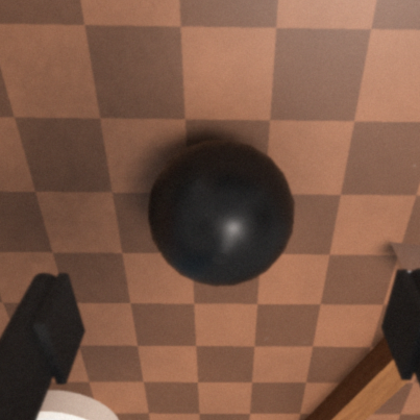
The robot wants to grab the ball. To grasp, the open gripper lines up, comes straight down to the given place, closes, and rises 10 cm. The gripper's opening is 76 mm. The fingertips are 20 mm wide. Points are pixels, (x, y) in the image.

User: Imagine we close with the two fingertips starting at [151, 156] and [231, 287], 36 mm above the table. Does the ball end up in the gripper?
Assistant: Yes.
